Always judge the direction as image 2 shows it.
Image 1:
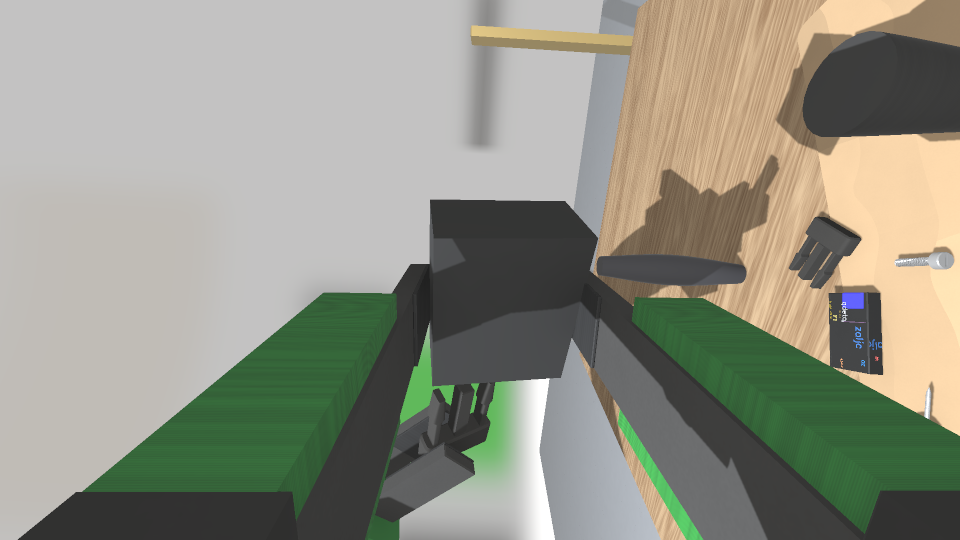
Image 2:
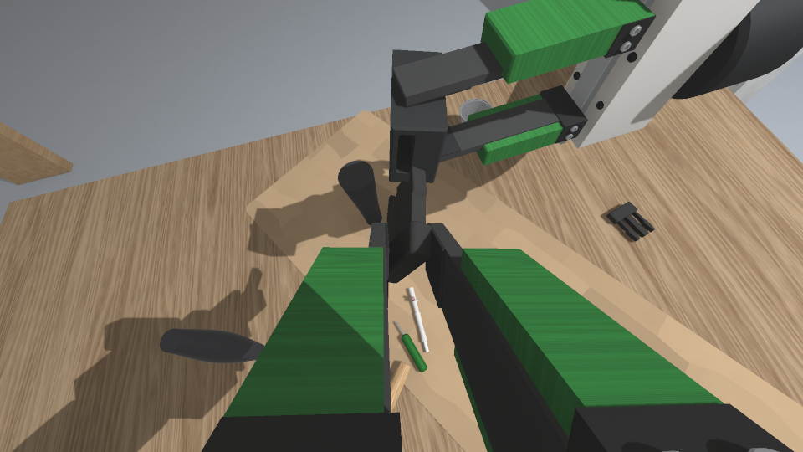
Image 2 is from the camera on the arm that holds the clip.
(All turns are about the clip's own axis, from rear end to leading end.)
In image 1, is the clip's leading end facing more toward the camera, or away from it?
toward
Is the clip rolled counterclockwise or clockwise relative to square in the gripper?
clockwise
